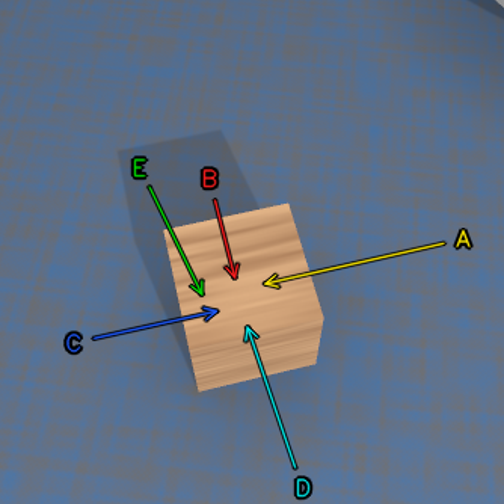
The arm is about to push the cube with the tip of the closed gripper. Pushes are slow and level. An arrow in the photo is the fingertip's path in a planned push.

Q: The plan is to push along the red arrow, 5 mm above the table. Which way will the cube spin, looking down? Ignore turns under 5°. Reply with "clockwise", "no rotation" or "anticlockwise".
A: no rotation
